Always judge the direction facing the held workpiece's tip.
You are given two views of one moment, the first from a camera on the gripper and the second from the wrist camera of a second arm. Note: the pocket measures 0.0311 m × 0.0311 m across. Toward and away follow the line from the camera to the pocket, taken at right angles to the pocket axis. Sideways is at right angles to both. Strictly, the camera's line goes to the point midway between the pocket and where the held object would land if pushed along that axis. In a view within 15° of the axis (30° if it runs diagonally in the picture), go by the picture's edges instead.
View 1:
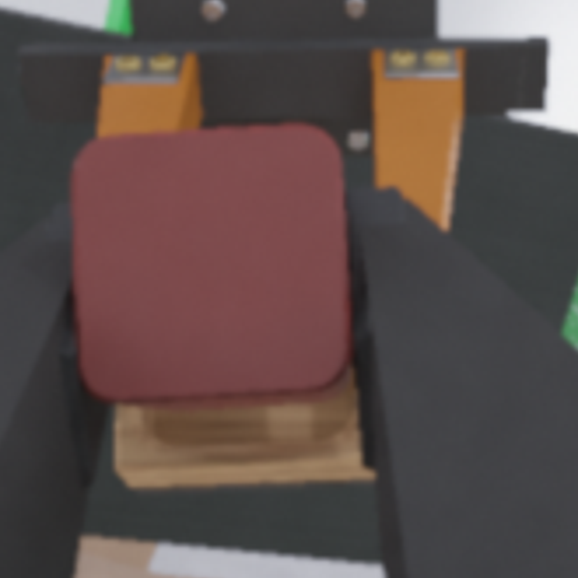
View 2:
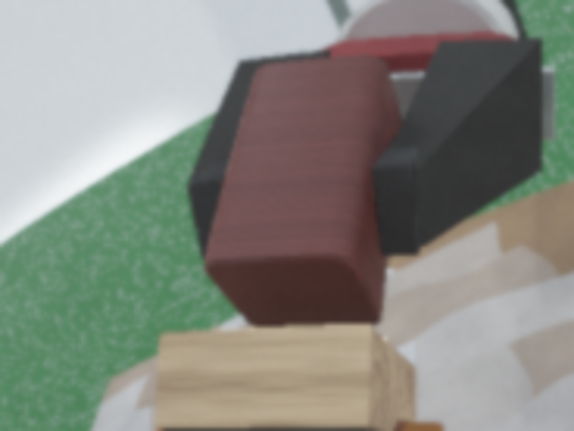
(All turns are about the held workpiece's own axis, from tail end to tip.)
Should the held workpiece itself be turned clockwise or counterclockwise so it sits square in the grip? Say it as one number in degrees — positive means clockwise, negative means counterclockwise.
0
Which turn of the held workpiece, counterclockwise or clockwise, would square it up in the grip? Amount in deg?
0°
